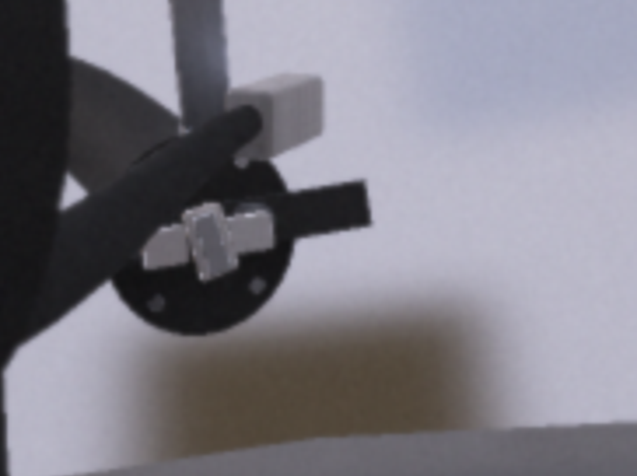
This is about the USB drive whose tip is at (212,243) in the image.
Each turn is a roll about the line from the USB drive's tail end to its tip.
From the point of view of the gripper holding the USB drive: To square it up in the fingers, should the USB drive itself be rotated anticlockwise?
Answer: Yes
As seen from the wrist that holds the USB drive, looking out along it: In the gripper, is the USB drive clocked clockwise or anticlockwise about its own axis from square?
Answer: Clockwise
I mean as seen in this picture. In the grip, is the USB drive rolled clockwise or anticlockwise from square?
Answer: Anticlockwise
